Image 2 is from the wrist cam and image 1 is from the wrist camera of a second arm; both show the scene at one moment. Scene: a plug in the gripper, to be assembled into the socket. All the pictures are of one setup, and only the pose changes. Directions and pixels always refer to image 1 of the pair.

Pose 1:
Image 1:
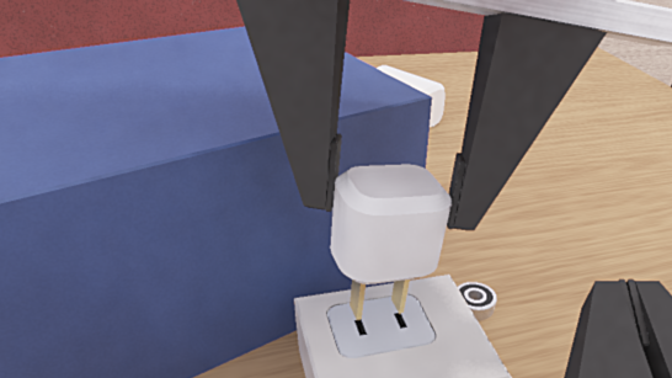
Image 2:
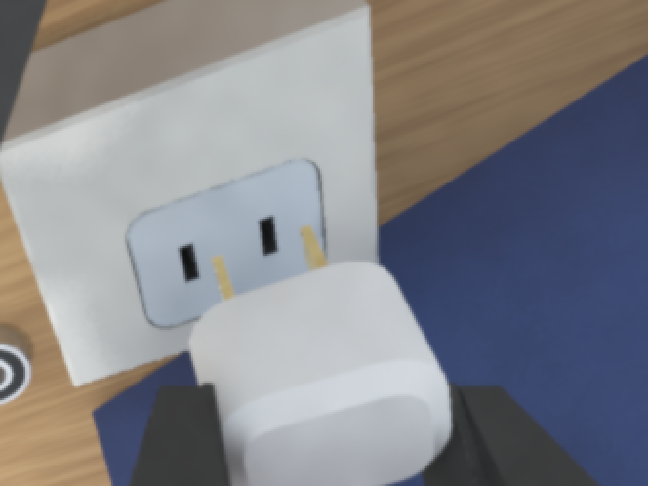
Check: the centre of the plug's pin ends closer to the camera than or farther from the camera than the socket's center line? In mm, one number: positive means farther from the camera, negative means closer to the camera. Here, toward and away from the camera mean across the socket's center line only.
-5
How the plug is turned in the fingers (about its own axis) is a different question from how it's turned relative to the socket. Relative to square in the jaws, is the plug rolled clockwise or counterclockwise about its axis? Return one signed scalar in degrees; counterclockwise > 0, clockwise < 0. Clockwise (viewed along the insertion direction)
23.7
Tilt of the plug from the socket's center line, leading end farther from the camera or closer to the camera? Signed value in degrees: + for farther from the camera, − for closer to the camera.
-1.6
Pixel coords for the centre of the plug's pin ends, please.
[376, 310]
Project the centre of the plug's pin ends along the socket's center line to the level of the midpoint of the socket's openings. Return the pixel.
[375, 335]

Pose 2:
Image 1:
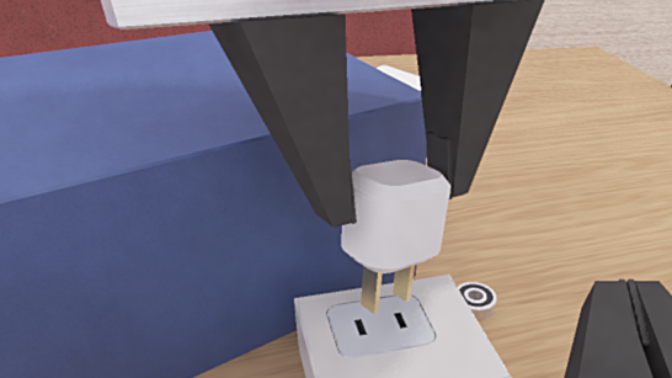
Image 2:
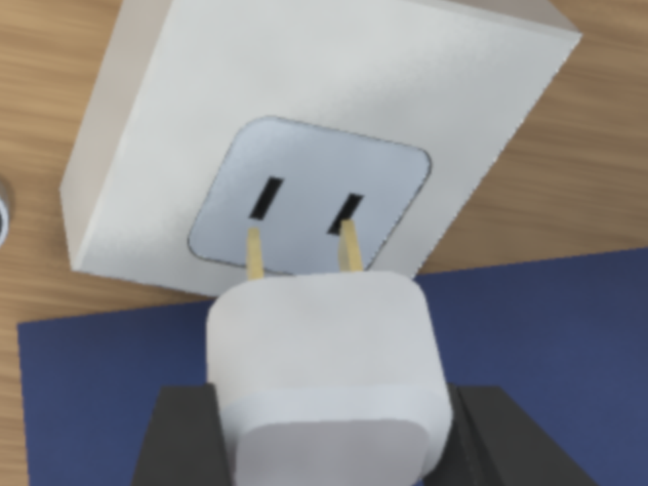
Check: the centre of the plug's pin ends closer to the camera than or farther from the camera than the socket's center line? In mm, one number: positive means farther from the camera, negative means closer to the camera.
2
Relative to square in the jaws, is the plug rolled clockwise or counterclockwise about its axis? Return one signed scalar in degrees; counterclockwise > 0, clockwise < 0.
11.9
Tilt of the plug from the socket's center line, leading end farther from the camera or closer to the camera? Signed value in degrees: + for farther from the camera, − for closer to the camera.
-9.1
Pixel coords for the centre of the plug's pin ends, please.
[385, 303]
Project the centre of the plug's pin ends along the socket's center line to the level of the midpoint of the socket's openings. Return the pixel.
[384, 318]

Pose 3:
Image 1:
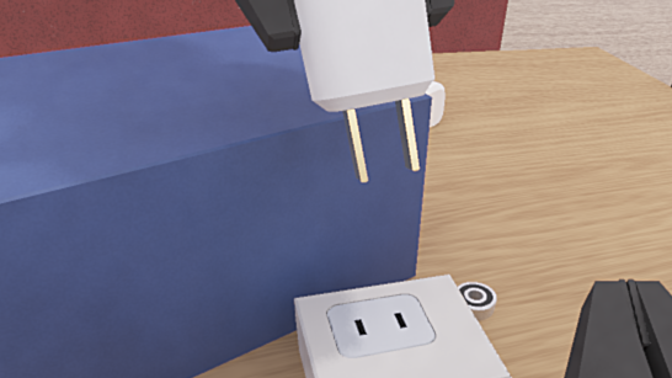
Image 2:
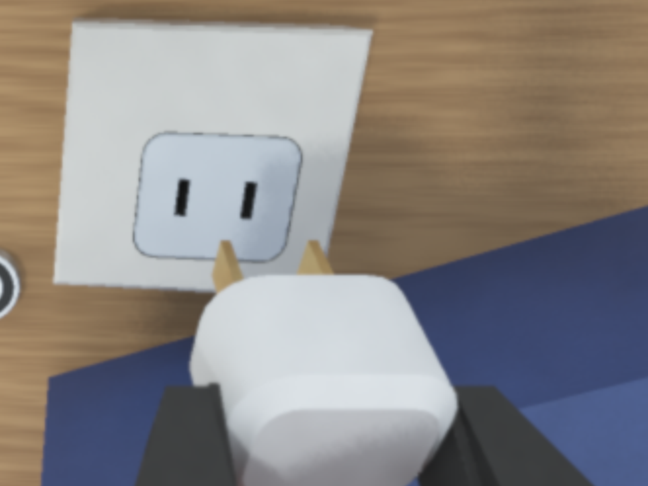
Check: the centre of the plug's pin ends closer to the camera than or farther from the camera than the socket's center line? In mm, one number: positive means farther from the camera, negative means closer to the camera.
-2
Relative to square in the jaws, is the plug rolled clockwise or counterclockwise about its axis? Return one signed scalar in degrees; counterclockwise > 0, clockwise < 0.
0.0
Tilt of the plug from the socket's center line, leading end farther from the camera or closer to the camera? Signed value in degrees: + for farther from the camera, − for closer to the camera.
-17.6
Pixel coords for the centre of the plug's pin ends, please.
[387, 175]
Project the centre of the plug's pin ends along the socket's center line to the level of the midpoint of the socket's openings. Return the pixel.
[381, 327]

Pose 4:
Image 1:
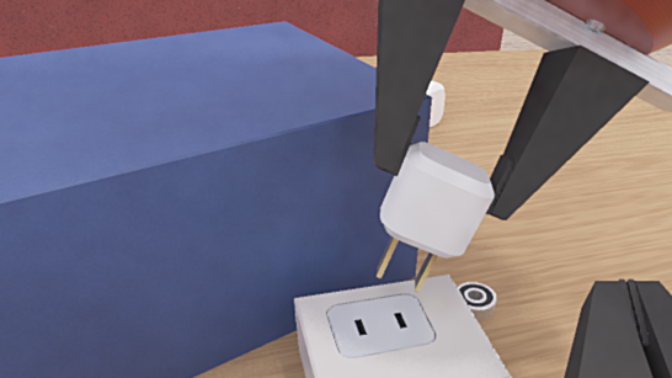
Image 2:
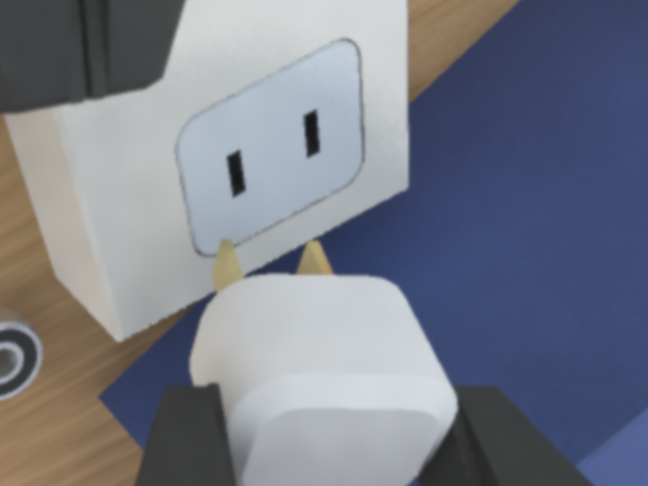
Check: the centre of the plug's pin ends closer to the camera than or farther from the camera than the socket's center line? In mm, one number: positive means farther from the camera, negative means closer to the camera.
12
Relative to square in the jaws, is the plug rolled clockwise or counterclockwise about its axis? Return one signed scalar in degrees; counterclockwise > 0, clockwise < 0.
-1.4
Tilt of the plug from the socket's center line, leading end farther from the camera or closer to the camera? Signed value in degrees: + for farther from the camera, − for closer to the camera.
-8.8
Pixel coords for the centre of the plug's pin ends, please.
[397, 280]
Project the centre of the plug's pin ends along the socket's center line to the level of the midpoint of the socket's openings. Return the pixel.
[396, 299]

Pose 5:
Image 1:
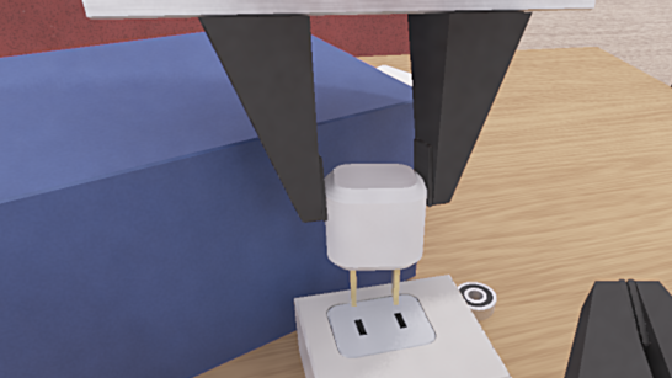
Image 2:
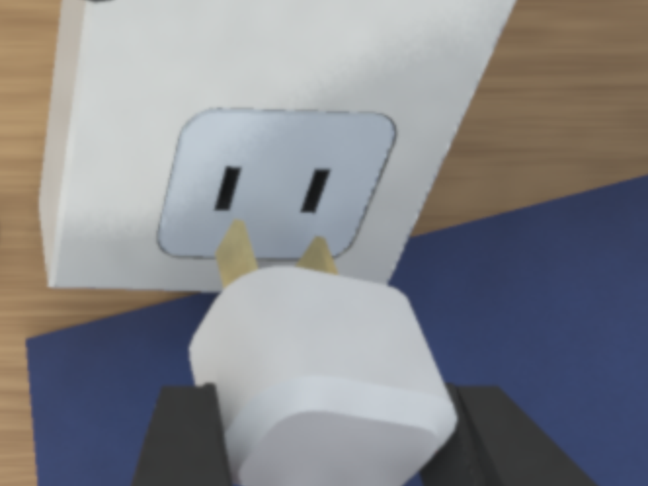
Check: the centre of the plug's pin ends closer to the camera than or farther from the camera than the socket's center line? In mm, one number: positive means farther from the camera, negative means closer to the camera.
6
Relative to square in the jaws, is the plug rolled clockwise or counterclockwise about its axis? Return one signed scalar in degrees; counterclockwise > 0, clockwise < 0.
-13.2
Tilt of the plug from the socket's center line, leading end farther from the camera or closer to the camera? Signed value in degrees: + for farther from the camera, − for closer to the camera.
-4.4
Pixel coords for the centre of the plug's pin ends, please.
[374, 300]
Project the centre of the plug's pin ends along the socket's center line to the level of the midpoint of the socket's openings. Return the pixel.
[374, 310]

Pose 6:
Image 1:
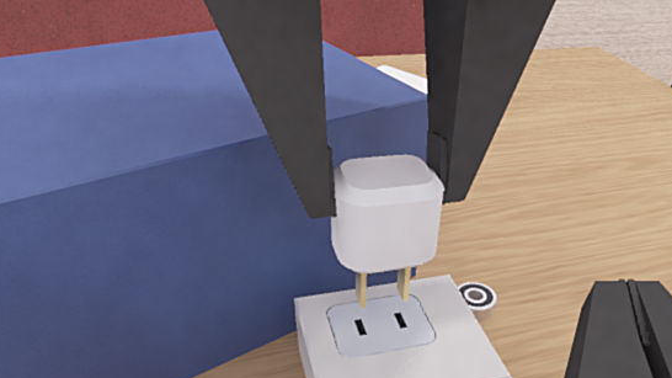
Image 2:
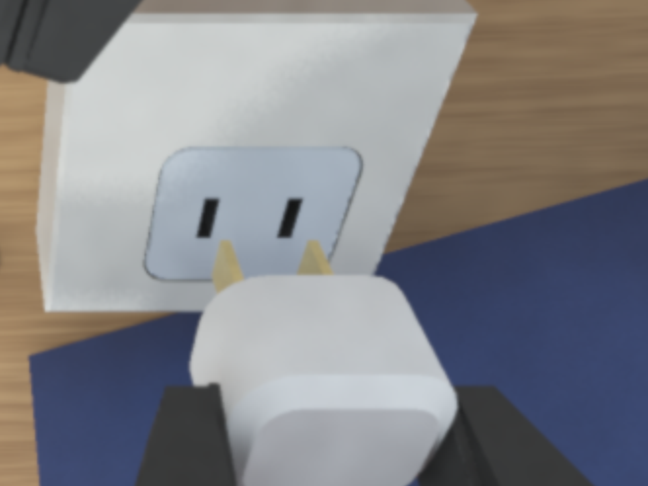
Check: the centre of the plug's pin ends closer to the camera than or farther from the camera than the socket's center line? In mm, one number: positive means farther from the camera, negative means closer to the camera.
0
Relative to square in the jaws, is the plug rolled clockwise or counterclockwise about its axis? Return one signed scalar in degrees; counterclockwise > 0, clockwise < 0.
0.0
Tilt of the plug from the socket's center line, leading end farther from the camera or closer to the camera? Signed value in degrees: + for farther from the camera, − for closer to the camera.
0.0
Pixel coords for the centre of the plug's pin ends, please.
[381, 298]
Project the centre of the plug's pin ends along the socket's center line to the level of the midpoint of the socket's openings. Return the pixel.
[380, 323]
